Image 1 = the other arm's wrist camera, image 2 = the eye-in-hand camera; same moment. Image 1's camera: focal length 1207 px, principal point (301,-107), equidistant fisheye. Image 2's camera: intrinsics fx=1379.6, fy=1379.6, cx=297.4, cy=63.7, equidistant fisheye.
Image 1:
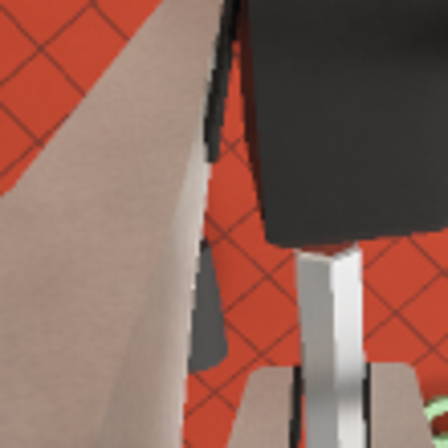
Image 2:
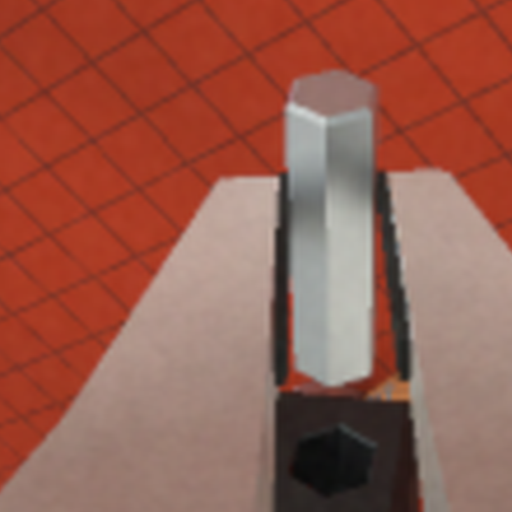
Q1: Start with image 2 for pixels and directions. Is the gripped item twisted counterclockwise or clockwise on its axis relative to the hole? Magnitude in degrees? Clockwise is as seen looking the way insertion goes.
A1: 0°
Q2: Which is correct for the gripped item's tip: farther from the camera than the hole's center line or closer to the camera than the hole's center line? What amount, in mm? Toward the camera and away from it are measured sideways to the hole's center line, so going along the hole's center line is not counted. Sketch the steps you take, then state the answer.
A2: Image 2: tip at (335,359), hole at (333,460)
Image 1: tip at (326,241), hole at (325,180)
Let g be the gap along the axis, d the offset away from image 2's camera, and s the offset to the right in image 2
s ≈ 0.7 mm
In image 2 it looks 11.6 mm out along the axis: 0.61 g + 0.79 d = 11.6
In image 1 it looks 8.6 mm out along the axis: 0.92 g - 0.39 d - 0.02 s = 8.6
Solving: g = 11.7 mm, d = 5.6 mm
Answer: farther, 5.6 mm
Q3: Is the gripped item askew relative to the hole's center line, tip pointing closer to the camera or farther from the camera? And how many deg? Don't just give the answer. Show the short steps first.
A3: If it were straight, the gripped item would be seen about 42° from end-on
It's seen about 45° from end-on
Its back end leans 45 - 42 = 3° farther from the camera, so its tip points closer to the camera
Answer: closer, 3°
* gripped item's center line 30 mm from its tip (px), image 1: (333,414)
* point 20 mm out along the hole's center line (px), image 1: (333,312)
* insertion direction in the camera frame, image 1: [-0.06, -0.98, -0.16]
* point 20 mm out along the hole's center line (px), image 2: (328,347)
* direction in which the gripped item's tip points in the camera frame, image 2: [0.02, 0.84, 0.55]
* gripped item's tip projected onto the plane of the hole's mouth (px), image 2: (337,423)
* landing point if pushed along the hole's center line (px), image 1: (321,164)
